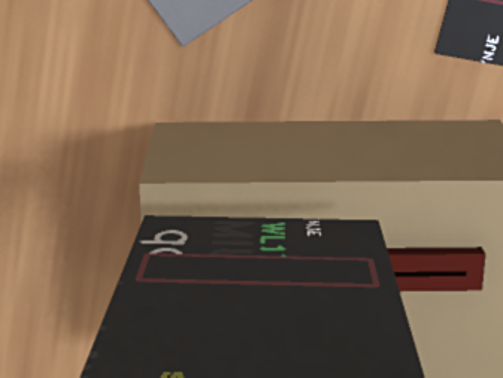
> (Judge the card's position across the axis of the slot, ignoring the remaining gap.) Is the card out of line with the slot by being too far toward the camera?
Yes

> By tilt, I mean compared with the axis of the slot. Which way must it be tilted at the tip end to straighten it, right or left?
left

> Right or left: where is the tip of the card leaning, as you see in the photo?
right

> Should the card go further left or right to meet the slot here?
right

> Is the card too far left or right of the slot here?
left

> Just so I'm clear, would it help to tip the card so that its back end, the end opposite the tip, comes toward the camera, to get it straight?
No

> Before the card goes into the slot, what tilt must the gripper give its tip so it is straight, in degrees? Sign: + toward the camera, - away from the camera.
+5°

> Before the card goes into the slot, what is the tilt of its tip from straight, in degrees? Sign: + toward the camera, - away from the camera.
-5°
